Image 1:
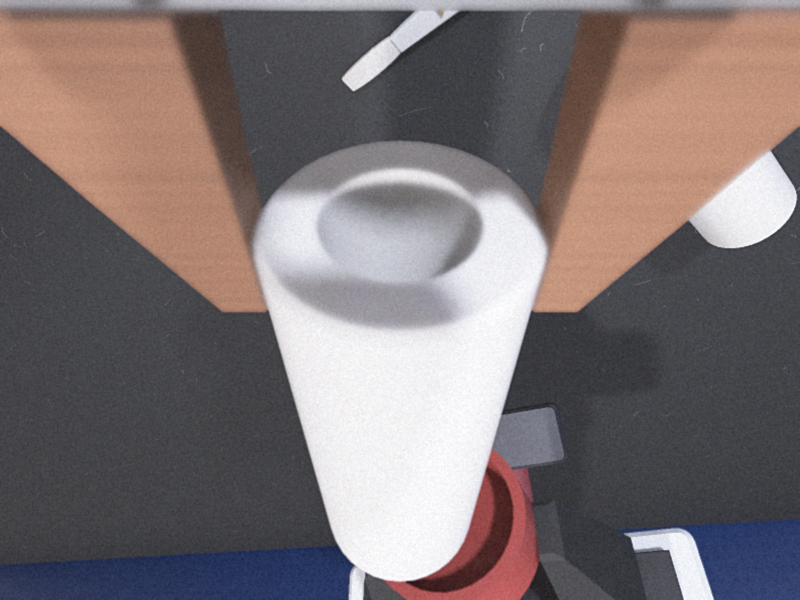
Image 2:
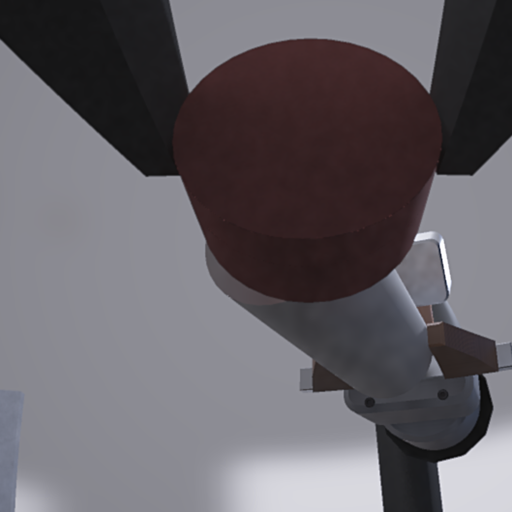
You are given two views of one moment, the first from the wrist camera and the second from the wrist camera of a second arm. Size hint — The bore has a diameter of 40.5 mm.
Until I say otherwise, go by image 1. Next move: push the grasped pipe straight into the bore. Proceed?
Not yet. Swing the grasped pipe's tail end 20° left, pivoting on its tip. Shift the grasped pipe 8 mm right. Then guide it straight in.
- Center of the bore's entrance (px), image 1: (442, 513)
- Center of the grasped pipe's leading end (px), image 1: (400, 503)
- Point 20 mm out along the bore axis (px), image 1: (419, 488)
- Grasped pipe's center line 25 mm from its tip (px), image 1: (400, 465)
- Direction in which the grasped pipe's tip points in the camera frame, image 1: [0.00, 0.64, 0.77]
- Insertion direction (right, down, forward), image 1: [0.35, 0.60, 0.72]
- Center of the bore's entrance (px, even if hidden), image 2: (310, 199)
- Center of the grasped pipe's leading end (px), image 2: (275, 227)
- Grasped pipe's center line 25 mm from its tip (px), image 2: (315, 272)
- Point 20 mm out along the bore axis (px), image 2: (312, 245)
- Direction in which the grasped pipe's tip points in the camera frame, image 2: [-0.35, -0.47, -0.81]
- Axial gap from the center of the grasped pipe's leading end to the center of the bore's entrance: 12 mm
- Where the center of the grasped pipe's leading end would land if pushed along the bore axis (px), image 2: (270, 198)
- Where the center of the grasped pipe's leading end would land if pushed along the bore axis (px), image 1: (414, 517)
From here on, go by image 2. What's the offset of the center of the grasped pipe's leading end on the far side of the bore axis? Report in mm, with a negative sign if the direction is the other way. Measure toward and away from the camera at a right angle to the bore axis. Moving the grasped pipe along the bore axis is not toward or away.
1
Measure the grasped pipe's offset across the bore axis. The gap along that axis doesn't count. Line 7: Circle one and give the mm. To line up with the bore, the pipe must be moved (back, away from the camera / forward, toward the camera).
Forward, toward the camera, 1 mm
